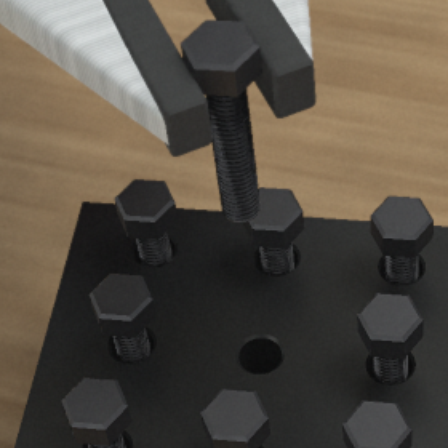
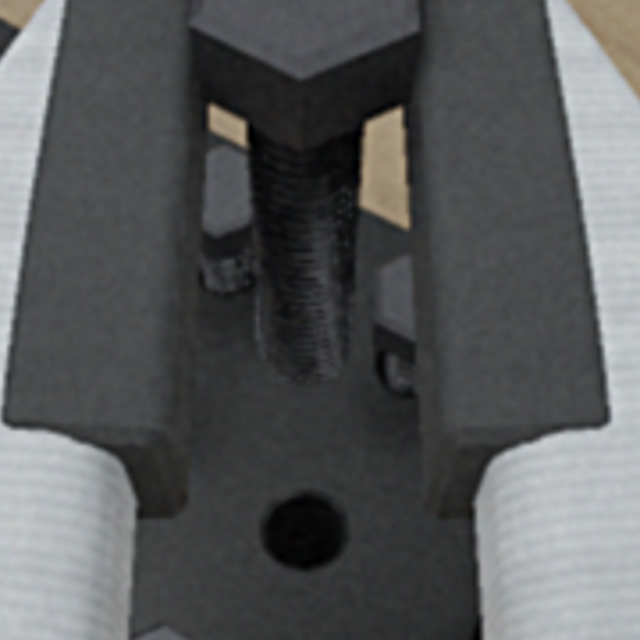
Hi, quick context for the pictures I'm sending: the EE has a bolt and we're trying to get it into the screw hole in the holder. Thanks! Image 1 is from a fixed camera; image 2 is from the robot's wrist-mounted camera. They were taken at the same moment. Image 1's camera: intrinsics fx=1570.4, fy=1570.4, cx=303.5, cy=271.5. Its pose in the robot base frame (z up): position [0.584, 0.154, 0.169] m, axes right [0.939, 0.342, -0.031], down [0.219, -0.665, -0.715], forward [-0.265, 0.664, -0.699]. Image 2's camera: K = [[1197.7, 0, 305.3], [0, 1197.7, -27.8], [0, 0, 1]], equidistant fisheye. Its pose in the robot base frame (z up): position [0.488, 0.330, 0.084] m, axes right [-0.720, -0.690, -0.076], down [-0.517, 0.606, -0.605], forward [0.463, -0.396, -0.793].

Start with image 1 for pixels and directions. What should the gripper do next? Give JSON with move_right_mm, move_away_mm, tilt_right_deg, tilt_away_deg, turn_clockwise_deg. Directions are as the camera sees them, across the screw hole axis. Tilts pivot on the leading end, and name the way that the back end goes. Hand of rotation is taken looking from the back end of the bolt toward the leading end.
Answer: {"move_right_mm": 0.0, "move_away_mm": 0.0, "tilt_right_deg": 0, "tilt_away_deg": 0, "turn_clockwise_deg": 0}

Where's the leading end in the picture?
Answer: (241, 208)

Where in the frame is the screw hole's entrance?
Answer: (260, 354)

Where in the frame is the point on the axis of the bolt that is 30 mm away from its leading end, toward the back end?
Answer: (222, 67)

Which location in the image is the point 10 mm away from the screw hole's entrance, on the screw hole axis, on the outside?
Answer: (255, 320)

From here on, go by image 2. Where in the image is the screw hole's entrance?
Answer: (304, 529)

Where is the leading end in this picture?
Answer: (305, 346)

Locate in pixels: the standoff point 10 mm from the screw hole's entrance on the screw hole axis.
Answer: (304, 494)

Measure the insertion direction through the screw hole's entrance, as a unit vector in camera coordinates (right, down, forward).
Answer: [0.00, 0.70, 0.71]

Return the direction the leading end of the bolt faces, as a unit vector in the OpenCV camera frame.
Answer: [0.00, 0.70, 0.72]

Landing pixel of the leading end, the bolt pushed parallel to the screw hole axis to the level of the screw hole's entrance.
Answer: (305, 529)

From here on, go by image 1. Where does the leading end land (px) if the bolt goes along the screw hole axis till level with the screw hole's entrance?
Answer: (259, 354)

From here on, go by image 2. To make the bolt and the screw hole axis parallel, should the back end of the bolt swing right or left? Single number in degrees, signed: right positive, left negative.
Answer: 0
